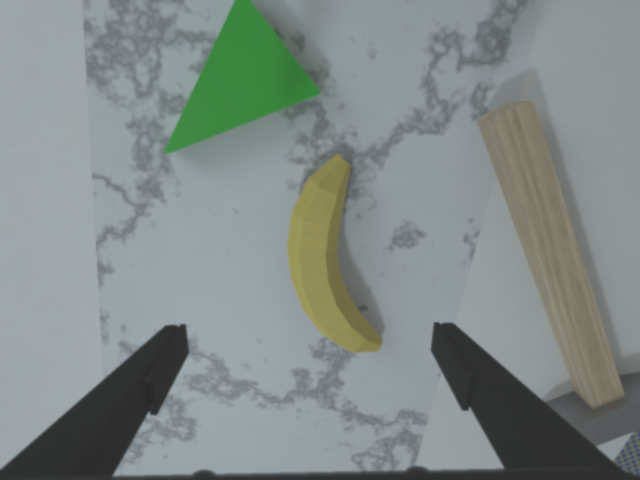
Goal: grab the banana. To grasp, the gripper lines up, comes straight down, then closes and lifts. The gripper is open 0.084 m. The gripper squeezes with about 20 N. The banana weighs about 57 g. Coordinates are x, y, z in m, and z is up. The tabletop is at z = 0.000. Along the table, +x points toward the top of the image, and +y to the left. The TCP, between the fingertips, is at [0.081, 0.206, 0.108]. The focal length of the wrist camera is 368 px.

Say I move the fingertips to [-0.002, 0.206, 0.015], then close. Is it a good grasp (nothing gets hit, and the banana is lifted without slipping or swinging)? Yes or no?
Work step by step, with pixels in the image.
Open fingertips: [245, 369] and [374, 367]
Their height above the table: 0.015 m
Way in: clear.
Between the pads: nothing. They close 0.006 m to the side of it.
Answer: No
